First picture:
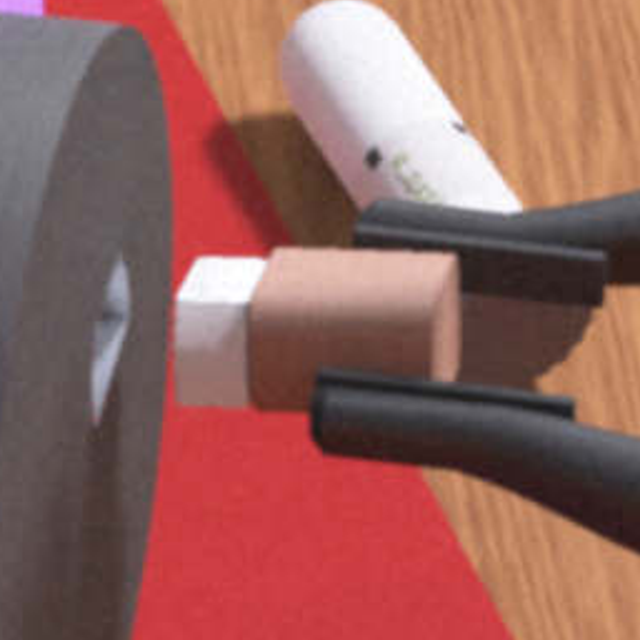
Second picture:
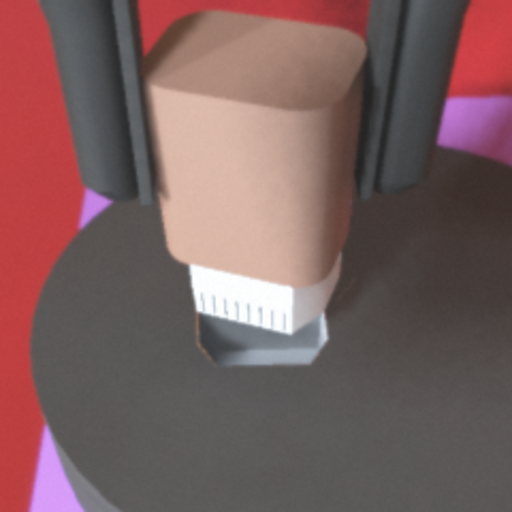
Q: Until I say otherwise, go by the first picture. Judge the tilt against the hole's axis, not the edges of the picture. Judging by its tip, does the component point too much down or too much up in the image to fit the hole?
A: down
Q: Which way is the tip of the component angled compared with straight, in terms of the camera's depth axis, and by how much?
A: Away from the camera, 1.7°
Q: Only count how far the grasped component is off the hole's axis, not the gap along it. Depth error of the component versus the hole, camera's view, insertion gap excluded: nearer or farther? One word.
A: nearer
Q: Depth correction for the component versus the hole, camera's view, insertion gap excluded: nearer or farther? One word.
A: farther
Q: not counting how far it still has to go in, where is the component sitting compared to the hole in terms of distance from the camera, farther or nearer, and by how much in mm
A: nearer, 1.0 mm
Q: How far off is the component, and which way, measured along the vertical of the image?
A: 1.9 mm toward the top
